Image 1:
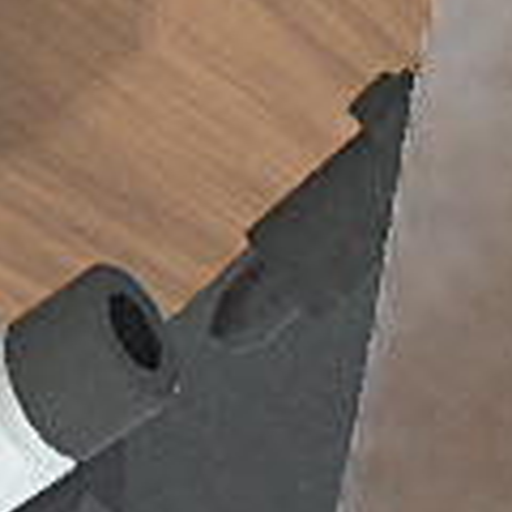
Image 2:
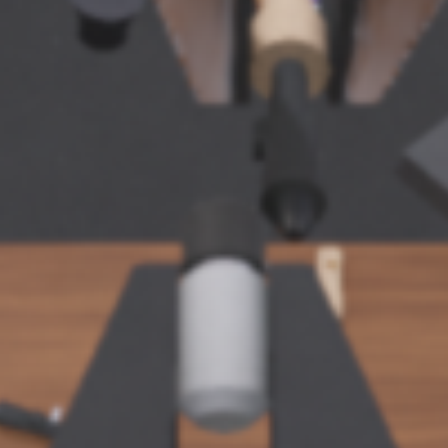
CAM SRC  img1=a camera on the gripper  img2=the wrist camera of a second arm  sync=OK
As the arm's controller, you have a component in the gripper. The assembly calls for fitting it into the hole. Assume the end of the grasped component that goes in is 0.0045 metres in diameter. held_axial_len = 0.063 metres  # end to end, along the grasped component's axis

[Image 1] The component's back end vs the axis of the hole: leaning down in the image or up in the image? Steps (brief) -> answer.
Tip at (219, 340)
10 mm back along its center line: (326, 234)
If it were straight, that would be at (335, 261)
The difference has a component of 27.1 px up in the image
At about 15.38 px/mm, that's 27.1 / 15.38 = 1.8 mm
Its back end leans asin(1.8 / 10) = 10° that way, so its tip points down in the image
Answer: up

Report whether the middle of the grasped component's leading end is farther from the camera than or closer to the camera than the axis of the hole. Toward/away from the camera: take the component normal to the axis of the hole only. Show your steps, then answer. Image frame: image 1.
Image 1: tip at (219, 340), hole at (135, 329)
Image 2: tip at (294, 236), hole at (223, 220)
Let g be the gap along the axis, d the offset away from image 1's camera, and s the offset downward in image 1
s ≈ 3.6 mm
In image 1 it looks 4.5 mm out along the axis: 0.9 g + 0.44 d - 0.01 s = 4.5
In image 2 it looks -1.9 mm out along the axis: 0.85 g - 0.41 d + 0.32 s = -1.9
Solving: g = 0.7 mm, d = 8.9 mm
Answer: farther

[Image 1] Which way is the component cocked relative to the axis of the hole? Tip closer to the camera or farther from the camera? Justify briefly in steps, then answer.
If it were straight, the component would be seen about 66° from end-on
It's seen about 82° from end-on
Its back end leans 82 - 66 = 16° farther from the camera, so its tip points closer to the camera
Answer: closer
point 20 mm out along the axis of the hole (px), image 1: (382, 159)
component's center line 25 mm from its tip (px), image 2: (290, 113)
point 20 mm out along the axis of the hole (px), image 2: (223, 80)
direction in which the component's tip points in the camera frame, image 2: [-0.03, 0.56, -0.83]
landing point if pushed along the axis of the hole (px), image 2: (294, 242)
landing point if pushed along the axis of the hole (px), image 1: (211, 346)
